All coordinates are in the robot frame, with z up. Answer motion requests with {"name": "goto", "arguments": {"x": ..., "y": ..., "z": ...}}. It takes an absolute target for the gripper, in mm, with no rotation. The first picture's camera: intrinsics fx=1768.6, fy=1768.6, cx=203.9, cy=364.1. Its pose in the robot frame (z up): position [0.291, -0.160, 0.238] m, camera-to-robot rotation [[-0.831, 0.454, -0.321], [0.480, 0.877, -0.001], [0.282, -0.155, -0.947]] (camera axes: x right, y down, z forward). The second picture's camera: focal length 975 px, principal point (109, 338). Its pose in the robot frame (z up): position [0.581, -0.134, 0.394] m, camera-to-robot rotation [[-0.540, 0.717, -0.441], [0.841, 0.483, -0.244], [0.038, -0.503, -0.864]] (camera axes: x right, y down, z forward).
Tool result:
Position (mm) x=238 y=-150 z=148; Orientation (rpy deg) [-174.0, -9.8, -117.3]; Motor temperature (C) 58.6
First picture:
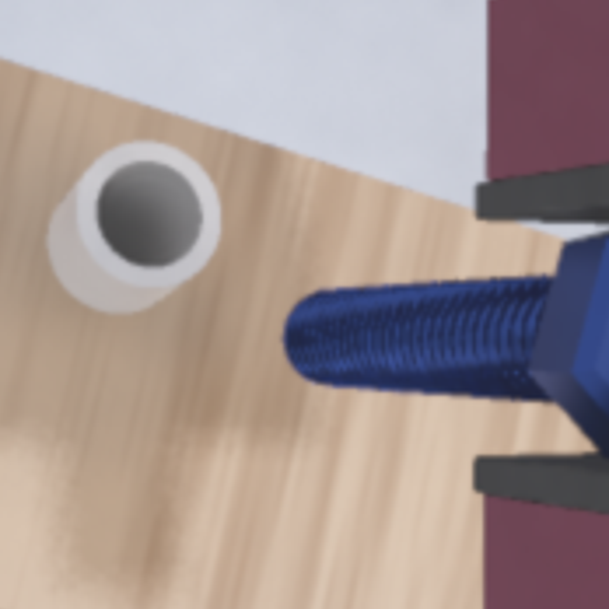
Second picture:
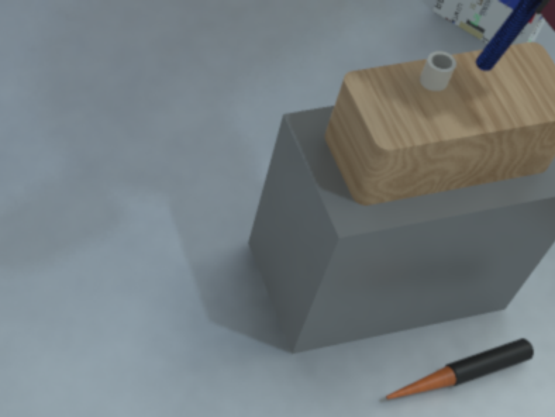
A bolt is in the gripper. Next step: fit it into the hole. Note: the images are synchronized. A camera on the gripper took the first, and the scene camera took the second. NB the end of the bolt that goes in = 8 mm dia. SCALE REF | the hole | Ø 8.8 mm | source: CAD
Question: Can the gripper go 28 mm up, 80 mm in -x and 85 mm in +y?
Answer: {"name": "goto", "arguments": {"x": 158, "y": -65, "z": 176}}
